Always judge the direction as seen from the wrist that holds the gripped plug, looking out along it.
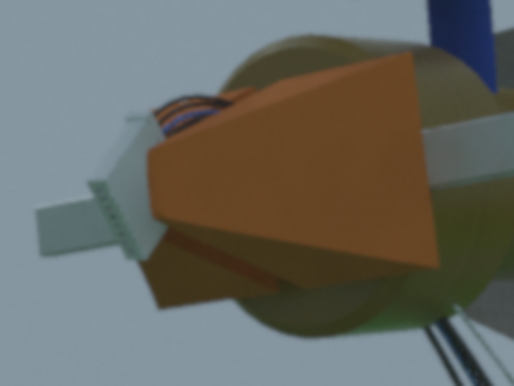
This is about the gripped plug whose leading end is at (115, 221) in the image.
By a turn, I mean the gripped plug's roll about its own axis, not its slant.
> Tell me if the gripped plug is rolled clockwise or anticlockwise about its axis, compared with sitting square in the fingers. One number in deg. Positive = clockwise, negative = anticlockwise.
-9
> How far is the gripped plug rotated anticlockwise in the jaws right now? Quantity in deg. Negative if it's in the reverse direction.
9
